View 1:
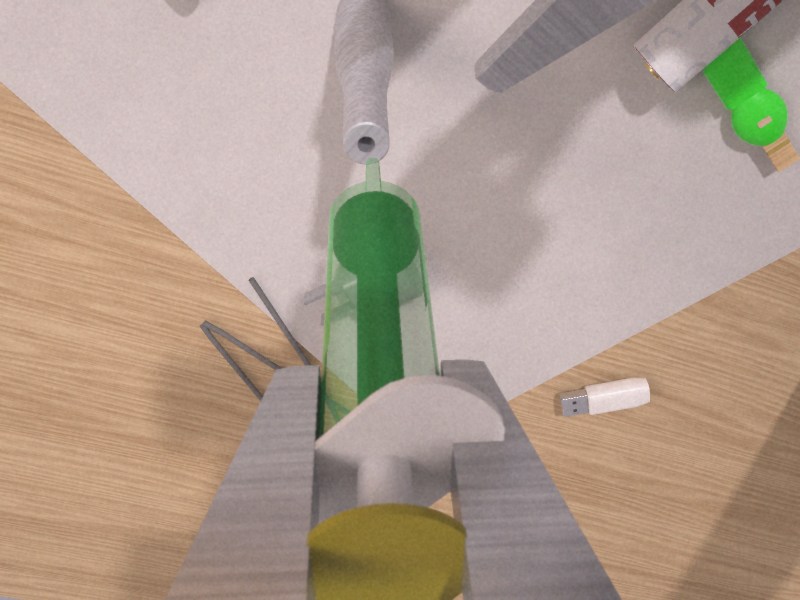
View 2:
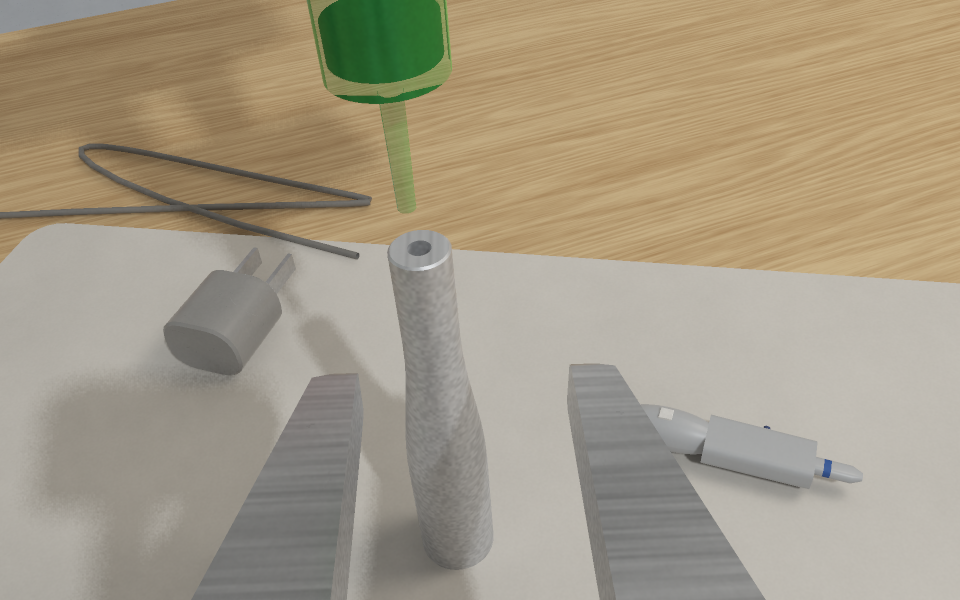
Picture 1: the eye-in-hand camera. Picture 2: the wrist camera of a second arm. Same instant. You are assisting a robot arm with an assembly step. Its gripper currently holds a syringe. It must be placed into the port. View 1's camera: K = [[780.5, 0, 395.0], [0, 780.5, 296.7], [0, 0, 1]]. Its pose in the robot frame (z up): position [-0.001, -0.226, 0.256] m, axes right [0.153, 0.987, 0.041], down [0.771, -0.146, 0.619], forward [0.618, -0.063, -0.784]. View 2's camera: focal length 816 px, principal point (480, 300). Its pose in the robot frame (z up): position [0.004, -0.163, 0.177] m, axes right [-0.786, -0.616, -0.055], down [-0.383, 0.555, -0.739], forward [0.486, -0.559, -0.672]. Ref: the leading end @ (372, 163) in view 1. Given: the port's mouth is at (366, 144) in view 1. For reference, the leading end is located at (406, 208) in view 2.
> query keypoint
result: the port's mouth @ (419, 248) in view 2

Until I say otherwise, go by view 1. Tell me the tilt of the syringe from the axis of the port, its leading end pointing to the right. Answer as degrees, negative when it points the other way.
0

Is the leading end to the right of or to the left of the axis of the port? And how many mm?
right, 1.3 mm

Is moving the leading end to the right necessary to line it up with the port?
no
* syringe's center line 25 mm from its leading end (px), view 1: (374, 223)
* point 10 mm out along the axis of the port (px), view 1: (366, 165)
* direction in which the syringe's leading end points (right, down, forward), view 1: [-0.04, -0.62, 0.78]
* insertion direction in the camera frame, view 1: [-0.04, -0.62, 0.78]
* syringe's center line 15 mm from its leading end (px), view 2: (395, 126)
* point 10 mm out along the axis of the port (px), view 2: (412, 199)
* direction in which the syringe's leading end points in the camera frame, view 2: [0.06, 0.74, 0.67]
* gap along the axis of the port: 9.0 mm
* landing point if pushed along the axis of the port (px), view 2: (413, 251)
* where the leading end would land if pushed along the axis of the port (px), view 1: (371, 144)
